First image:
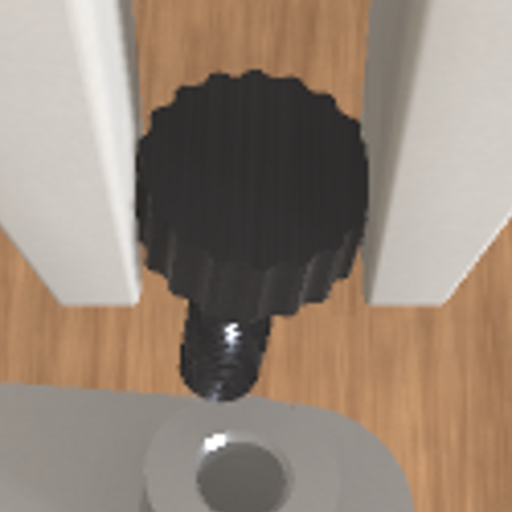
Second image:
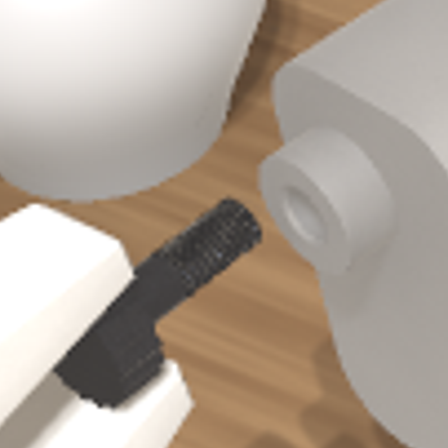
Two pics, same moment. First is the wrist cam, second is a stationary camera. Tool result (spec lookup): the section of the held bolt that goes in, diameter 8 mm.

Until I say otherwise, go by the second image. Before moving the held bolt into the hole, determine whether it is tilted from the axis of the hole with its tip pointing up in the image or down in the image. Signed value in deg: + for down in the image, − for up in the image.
-4

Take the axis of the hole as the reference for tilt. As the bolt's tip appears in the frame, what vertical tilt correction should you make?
Tip tilted down

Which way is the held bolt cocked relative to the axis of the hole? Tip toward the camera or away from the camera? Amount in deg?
away, 4 degrees

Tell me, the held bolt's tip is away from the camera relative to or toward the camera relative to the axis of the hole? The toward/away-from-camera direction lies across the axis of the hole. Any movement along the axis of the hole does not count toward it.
away

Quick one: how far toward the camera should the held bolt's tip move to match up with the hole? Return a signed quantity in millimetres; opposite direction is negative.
9
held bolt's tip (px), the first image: [219, 368]
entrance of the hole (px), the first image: [242, 475]
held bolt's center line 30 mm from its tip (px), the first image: [254, 185]
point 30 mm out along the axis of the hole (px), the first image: [283, 285]
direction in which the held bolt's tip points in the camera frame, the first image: [-0.11, 0.44, 0.89]
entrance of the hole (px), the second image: [304, 216]
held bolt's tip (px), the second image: [242, 220]
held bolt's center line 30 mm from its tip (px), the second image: [86, 340]
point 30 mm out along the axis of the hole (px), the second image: [135, 329]
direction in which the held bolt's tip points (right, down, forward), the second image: [0.60, -0.61, 0.52]
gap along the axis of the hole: 4 mm
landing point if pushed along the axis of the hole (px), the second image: [264, 205]
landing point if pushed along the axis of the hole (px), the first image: [215, 391]

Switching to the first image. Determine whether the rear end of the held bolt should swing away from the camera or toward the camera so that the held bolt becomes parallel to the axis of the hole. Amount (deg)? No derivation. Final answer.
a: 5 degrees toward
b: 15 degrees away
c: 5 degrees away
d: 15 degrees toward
c

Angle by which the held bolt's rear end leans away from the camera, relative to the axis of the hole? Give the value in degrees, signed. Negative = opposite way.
-5
